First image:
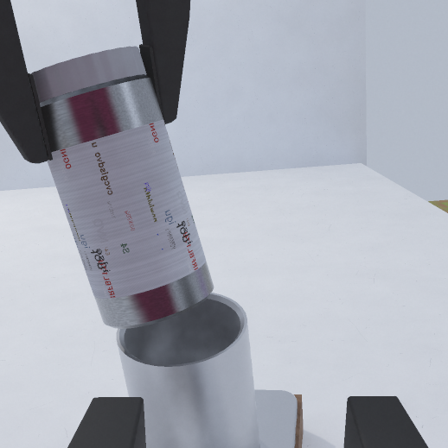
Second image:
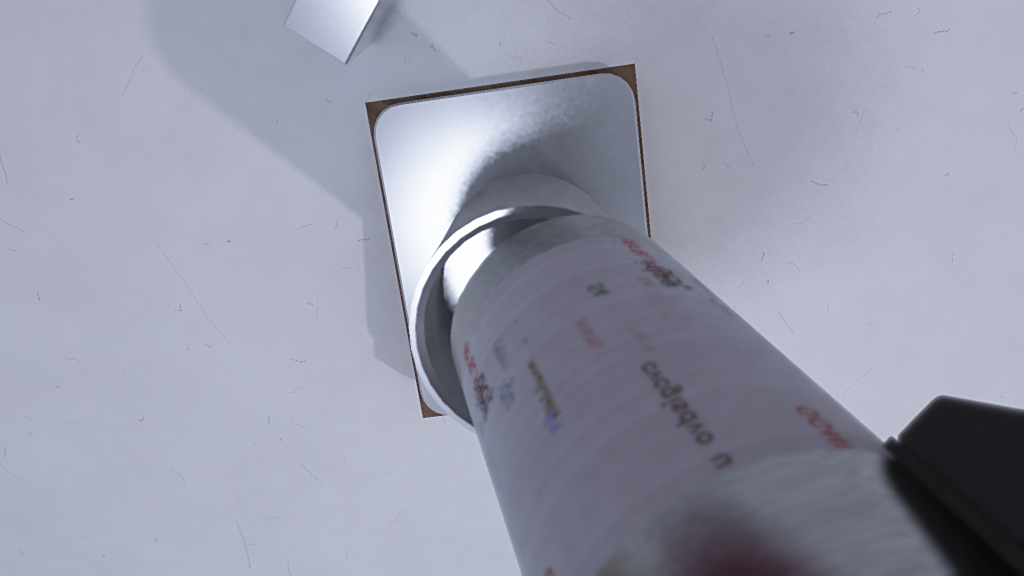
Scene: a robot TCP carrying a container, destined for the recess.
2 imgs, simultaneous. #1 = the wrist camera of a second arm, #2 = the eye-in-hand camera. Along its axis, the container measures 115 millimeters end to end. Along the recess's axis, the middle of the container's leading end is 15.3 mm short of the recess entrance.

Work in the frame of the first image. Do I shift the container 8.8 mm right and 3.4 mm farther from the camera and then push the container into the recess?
No. Tilt the container's tail end 8° right and 16° closer to the camera, pivoting on its leading end. Then make that move, and slide it straight in.
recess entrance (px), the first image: [181, 325]
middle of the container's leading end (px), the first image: [159, 306]
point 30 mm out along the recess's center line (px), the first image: [173, 273]
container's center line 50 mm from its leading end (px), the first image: [127, 205]
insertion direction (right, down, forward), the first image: [0.10, 0.87, 0.48]
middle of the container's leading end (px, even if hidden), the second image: [566, 324]
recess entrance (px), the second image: [536, 332]
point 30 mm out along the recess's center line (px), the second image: [539, 374]
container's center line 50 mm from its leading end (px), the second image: [656, 461]
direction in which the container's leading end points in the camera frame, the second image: [-0.24, -0.42, 0.88]
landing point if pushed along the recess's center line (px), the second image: [562, 306]
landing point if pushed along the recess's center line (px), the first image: [164, 332]

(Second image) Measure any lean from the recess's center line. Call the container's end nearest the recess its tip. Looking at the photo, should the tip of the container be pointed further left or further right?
It should be pointed further right.

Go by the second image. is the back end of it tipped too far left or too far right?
right
